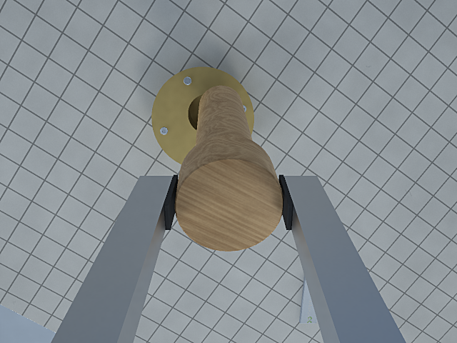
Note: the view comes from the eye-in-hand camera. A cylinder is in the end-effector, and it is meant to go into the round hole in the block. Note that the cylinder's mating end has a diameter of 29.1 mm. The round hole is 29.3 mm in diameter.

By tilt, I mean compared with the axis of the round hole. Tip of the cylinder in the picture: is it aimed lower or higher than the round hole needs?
higher
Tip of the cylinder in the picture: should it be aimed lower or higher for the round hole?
lower
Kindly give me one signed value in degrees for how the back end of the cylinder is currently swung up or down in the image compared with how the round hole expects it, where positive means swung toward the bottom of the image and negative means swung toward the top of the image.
+11°
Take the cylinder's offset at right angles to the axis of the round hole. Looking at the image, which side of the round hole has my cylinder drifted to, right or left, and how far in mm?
Right, 9 mm
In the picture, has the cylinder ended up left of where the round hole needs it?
No
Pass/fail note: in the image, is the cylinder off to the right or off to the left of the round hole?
Off to the right
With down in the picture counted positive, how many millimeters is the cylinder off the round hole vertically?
-8 mm
